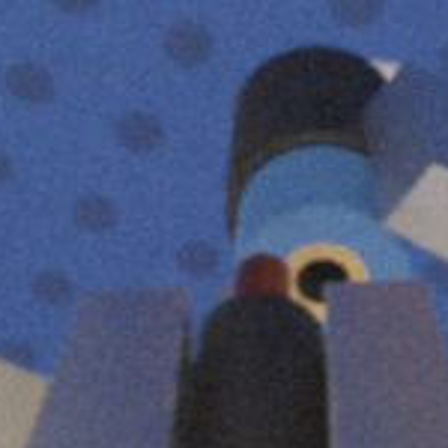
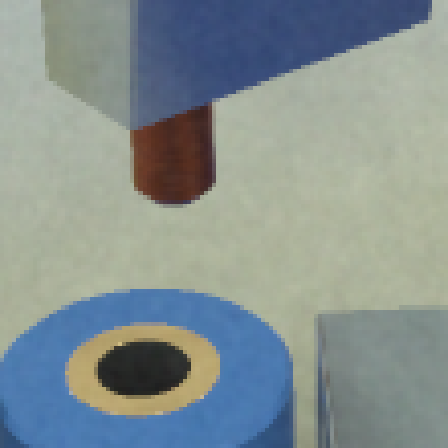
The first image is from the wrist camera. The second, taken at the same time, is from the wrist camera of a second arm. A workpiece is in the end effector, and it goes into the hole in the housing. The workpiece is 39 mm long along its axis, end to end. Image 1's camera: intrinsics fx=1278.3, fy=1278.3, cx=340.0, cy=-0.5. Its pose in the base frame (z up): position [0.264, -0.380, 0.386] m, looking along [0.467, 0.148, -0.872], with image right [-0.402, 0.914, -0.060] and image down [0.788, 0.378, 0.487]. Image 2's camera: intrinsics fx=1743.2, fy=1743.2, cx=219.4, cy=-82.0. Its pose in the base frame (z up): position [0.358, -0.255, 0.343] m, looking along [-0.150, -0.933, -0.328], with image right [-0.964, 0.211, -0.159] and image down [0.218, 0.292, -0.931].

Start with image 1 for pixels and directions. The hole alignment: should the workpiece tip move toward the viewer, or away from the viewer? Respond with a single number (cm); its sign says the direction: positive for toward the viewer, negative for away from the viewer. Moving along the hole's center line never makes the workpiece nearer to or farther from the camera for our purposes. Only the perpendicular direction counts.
-0.7
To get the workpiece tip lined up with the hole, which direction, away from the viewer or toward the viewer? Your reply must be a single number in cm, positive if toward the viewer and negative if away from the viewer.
-0.7
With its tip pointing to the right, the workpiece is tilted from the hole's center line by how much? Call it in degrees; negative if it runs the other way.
0
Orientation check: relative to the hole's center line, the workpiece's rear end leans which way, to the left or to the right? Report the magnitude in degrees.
0°
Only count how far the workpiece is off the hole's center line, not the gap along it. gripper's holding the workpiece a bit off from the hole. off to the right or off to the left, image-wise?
to the left
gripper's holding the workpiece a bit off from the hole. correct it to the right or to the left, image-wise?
to the right
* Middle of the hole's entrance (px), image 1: (322, 281)
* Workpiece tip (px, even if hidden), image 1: (263, 270)
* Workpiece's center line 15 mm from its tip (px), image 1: (260, 373)
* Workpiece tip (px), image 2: (175, 191)
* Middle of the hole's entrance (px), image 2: (143, 368)
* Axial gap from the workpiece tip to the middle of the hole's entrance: 0.8 cm
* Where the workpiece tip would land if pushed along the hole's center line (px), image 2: (180, 288)
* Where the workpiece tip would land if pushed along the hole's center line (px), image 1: (264, 227)
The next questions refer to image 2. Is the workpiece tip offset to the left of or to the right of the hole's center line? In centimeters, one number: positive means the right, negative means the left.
0.3
